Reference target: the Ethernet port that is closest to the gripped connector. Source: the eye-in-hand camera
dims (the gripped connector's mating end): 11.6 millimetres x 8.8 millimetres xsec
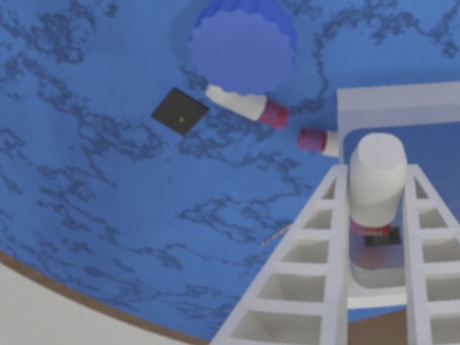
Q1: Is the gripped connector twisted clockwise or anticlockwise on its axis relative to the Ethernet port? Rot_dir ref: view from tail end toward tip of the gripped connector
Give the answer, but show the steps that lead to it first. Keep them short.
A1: Across its tip, its midline runs from [351, 225] to [387, 226]
Matched to the Ethernet port, that would run from [351, 227] to [387, 225]
So it's rolled about 5° clockwise
Final answer: Clockwise
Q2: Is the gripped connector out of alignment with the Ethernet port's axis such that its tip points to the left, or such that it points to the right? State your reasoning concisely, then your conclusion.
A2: Tip at [369, 226]
30 mm back along its center line: [376, 182]
If it were straight, that would be at [366, 174]
The difference has a component of 9.4 px to the right
At about 3.81 px/mm, that's 9.4 / 3.81 = 2.5 mm
Its tail end leans asin(2.5 / 30) = 5° that way, so its tip points to the left
Final answer: Left
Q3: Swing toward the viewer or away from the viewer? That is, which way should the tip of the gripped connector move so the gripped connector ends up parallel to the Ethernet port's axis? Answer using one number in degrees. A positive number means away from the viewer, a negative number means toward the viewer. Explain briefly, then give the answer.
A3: Tip at [369, 226]
30 mm back along its center line: [376, 182]
If it were straight, that would be at [366, 174]
The difference has a component of 7.6 px toward the viewer
At about 3.11 px/mm, that's 7.6 / 3.11 = 2.4 mm
Its tail end leans asin(2.4 / 30) = 5° that way, so its tip points away from the viewer
Final answer: -5
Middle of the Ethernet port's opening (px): [382, 236]
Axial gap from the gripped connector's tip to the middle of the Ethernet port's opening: 8.5 mm
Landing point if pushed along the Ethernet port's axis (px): [369, 237]
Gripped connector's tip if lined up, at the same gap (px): [382, 225]
